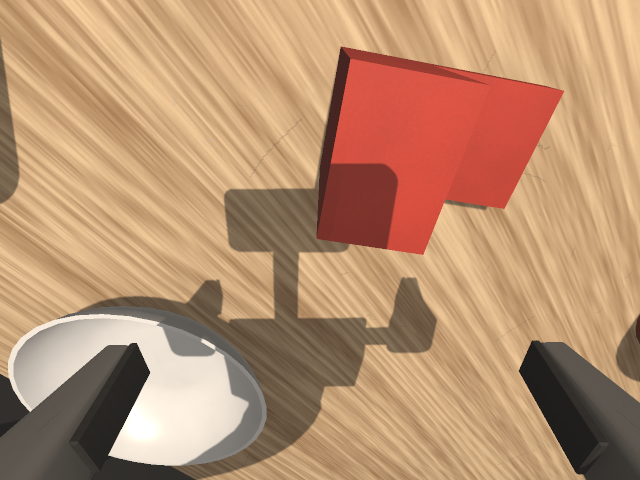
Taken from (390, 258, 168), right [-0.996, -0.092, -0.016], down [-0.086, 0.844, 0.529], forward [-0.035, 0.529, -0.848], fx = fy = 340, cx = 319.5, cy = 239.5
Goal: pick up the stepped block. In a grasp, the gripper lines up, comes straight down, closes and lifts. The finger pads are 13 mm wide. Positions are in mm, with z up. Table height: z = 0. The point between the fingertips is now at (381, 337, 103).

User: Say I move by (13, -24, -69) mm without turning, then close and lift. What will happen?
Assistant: It's held firmly, and lifts cleanly.
